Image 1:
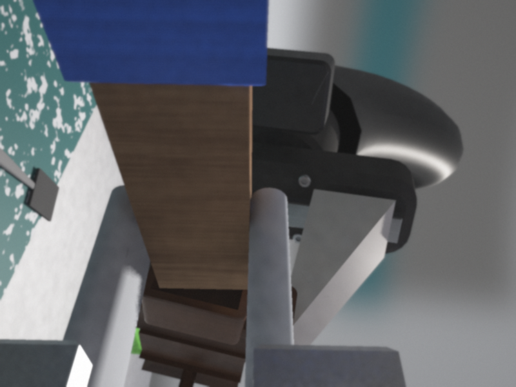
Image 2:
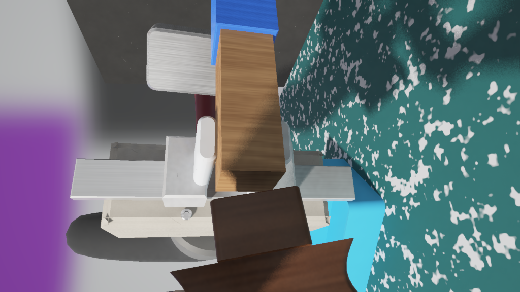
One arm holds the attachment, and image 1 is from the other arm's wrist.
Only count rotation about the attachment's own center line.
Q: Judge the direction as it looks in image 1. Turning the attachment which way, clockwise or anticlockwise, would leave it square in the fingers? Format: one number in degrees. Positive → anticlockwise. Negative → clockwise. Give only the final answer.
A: -2.2
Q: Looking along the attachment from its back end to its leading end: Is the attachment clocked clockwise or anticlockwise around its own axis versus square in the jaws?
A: Clockwise
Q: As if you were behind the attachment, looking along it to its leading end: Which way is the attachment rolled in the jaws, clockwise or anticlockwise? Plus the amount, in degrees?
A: 2.2° clockwise
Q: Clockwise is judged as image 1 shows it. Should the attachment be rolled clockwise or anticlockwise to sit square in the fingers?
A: Clockwise
